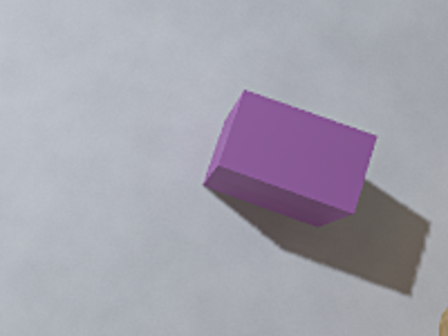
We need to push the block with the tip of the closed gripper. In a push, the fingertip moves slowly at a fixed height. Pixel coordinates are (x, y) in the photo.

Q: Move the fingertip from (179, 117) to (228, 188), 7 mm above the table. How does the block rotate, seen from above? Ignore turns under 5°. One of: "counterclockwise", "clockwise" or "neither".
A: counterclockwise
